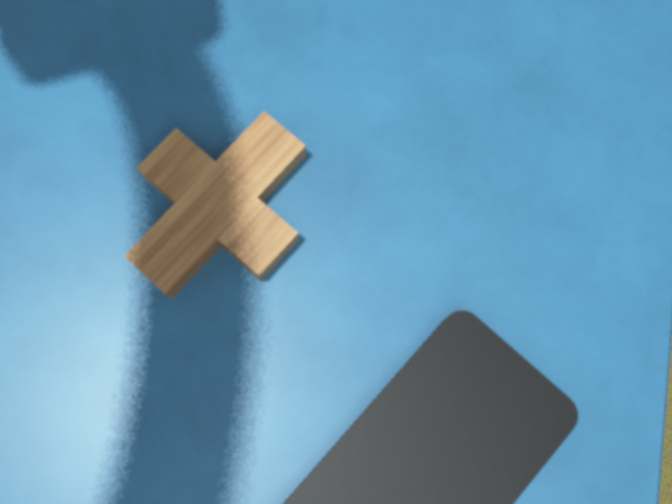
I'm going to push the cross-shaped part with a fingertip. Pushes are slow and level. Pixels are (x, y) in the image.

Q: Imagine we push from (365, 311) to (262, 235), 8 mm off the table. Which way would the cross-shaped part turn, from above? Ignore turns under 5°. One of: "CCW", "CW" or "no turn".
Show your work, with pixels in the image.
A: In the image, it goes mostly left.
The center of mass is at (218, 204).
The push's line passes through the center of mass.
Pushing left, through the center of mass, slides it with almost no turn.
Answer: no turn
